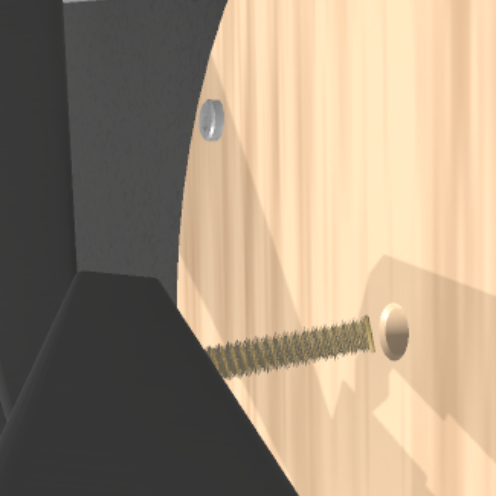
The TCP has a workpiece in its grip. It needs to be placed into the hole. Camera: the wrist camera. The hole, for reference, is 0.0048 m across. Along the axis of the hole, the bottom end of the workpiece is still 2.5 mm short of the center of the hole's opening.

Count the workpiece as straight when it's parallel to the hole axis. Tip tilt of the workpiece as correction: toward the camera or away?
As correction, the tip should be tilted 28° away from the camera.
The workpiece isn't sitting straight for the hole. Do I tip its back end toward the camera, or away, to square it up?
Toward
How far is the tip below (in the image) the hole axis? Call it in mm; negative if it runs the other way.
0
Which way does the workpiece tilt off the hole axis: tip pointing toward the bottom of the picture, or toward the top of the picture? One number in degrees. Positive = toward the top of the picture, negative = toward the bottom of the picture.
9
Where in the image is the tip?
(371,333)
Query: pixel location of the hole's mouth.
(393,331)
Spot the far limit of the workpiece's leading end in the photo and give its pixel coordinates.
(371,332)
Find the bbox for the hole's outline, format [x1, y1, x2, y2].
[381, 307, 406, 356]
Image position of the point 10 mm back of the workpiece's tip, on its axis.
(270,353)
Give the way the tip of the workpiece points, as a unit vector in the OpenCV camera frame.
[0.96, -0.18, -0.21]
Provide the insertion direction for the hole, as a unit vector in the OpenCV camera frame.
[0.96, -0.05, 0.28]
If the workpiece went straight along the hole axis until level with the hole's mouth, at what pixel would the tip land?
(394,332)
